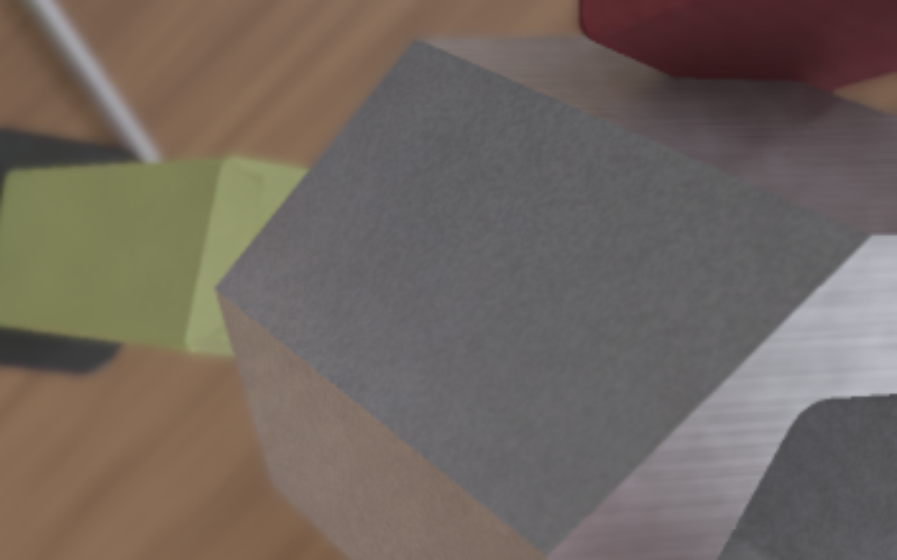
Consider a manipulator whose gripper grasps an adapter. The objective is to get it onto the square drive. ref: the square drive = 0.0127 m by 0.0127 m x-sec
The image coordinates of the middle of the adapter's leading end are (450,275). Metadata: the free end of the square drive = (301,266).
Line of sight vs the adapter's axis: 44 deg
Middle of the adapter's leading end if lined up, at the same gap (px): (451,273)
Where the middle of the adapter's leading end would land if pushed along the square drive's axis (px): (301,268)

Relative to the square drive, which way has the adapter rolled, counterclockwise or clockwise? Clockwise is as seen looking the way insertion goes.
Counterclockwise

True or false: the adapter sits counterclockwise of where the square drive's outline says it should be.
True.

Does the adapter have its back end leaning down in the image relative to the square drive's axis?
Yes

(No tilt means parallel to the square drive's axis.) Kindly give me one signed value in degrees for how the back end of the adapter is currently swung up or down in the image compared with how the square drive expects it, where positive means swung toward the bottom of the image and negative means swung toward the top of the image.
+20°

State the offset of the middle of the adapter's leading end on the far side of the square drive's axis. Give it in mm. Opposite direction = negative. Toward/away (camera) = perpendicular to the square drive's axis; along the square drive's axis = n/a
0.0

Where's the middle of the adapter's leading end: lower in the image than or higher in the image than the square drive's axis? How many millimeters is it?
Lower, 0.1 mm

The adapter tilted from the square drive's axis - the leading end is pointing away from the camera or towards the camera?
Away

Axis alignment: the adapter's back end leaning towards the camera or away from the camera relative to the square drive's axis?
Towards
